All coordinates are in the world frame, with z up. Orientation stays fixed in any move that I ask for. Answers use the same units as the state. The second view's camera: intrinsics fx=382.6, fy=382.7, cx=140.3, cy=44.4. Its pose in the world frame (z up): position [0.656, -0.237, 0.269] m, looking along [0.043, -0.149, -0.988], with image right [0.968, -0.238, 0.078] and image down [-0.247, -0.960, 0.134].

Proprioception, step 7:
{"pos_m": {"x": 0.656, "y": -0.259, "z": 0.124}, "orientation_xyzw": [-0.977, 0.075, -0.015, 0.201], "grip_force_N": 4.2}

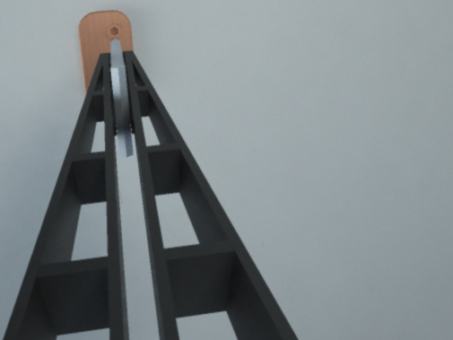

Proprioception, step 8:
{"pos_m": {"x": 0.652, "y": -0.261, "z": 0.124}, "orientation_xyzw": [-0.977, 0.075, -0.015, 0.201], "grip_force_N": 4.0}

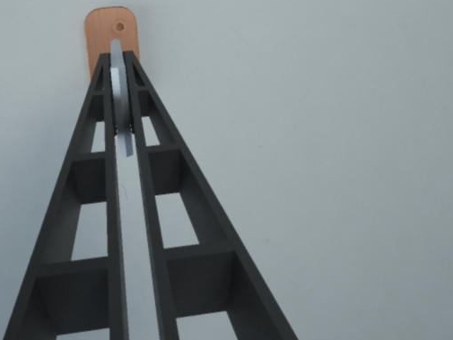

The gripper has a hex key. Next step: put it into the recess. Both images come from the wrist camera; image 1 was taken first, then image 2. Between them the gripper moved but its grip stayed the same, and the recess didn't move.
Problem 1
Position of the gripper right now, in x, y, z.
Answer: {"x": 0.652, "y": -0.261, "z": 0.124}
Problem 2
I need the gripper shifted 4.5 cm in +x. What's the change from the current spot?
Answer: {"x": 0.045, "y": 0.000, "z": 0.000}
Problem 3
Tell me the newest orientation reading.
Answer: [-0.977, 0.075, -0.015, 0.201]
